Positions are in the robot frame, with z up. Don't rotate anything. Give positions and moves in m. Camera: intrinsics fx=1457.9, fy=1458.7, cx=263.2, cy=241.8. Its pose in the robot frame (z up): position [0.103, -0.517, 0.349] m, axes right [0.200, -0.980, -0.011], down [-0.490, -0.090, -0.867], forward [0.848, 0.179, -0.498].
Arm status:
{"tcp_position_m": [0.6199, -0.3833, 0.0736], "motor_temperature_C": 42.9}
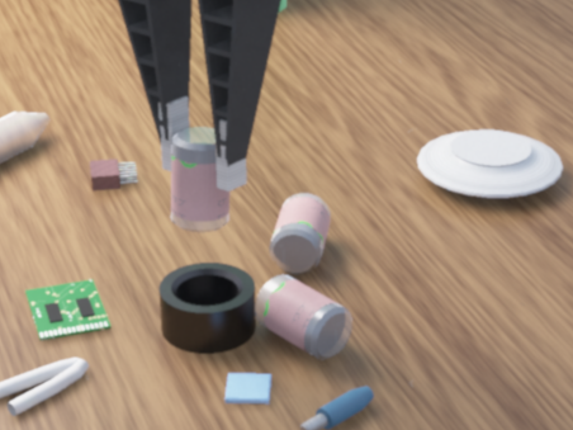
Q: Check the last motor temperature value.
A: 42.9 C
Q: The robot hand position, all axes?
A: [0.6199, -0.3833, 0.0736]
